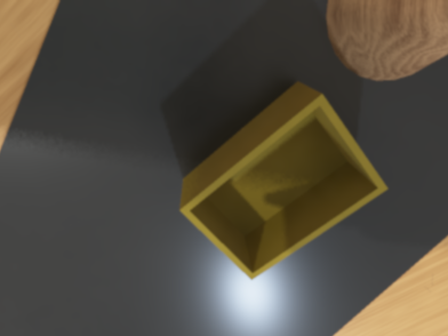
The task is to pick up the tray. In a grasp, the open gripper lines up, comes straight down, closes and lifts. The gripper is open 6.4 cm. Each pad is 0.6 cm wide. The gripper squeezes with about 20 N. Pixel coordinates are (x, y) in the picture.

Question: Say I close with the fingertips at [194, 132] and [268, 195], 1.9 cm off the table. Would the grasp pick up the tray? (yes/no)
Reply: yes
